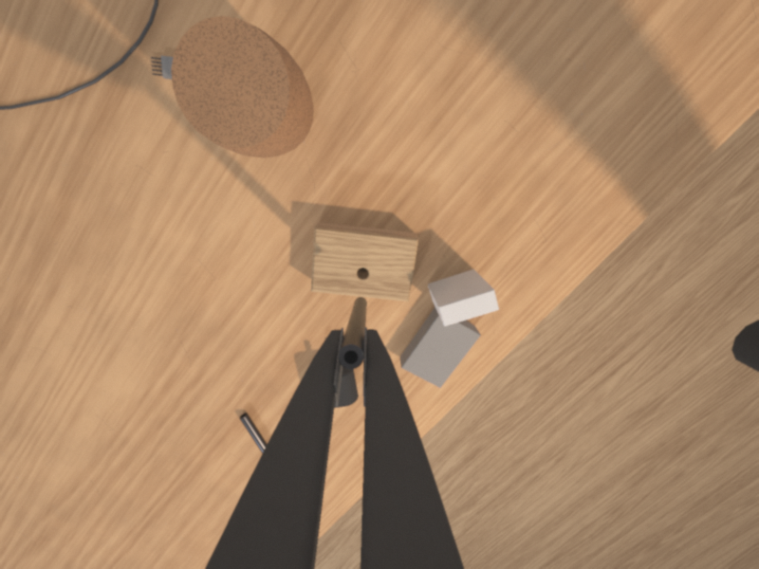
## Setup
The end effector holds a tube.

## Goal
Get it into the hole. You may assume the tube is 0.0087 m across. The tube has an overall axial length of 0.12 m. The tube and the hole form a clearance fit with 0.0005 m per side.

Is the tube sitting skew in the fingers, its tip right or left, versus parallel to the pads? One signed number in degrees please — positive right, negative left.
-1
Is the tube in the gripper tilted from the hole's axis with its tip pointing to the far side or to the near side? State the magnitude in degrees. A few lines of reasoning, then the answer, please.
Tip at [360, 303]
50 mm back along its center line: [358, 317]
If it were straight, that would be at [357, 337]
The difference has a component of 18.8 px to the near side
At about 1.67 px/mm, that's 18.8 / 1.67 = 11.3 mm
Its rear end leans asin(11.3 / 50) = 13° that way, so its tip points to the far side
So: far side, 13°
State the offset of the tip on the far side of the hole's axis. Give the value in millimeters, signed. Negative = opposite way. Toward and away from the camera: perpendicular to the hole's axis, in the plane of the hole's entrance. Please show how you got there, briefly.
Tip at [360, 303], hole at [362, 273]
Gap along the axis ≈ 40.8 mm
Pushed straight in, it lands at [362, 284]
Its miss has a component of 10.4 px to the far side
Scale that way ≈ 1.2 px/mm
Offset = 10.4 / 1.2 = 8.7 mm
So: 8.7
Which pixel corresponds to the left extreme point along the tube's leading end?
[354, 302]
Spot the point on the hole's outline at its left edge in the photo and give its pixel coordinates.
[356, 273]
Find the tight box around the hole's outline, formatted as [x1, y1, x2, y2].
[356, 267, 368, 279]
